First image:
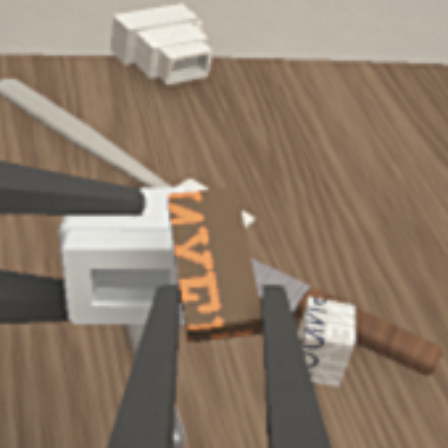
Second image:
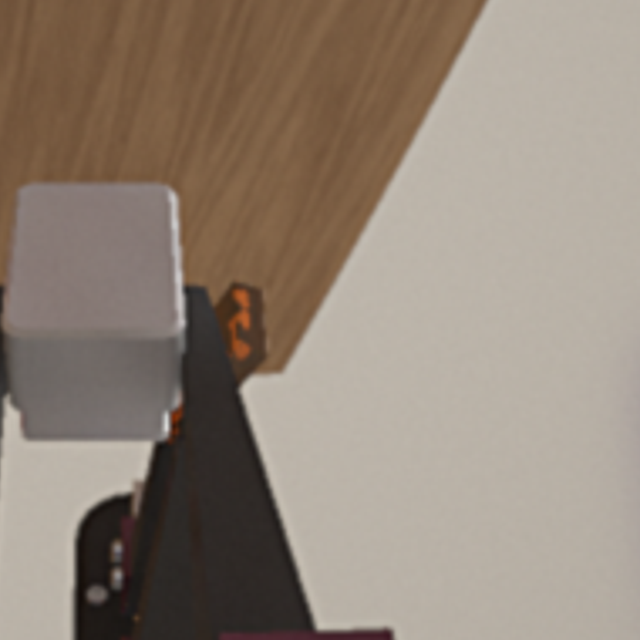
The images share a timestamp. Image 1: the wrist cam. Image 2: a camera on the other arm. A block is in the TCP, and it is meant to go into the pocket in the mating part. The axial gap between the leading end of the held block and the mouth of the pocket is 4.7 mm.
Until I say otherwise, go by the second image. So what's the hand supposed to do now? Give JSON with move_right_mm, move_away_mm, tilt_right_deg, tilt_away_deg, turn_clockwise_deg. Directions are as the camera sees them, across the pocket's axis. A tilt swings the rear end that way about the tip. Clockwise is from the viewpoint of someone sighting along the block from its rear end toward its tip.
{"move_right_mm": -24.5, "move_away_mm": -18.4, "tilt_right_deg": 23, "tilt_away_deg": -7, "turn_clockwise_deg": 0}

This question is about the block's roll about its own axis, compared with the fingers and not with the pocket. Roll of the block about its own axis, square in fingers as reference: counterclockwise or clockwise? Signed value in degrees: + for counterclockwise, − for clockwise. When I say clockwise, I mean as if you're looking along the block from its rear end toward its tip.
-2
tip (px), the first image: (202, 197)
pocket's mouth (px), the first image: (130, 287)
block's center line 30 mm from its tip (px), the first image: (223, 324)
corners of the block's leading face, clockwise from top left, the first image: (169, 193), (234, 186), (233, 201), (169, 208)
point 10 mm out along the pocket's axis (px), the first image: (126, 315)
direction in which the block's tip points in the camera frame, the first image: [-0.17, -0.77, 0.61]
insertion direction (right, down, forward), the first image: [-0.03, -0.48, 0.87]
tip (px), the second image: (251, 316)
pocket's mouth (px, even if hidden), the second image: (95, 369)
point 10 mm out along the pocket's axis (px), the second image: (95, 412)
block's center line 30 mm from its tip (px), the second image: (177, 407)
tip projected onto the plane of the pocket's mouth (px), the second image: (253, 295)
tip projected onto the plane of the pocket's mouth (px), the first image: (202, 186)
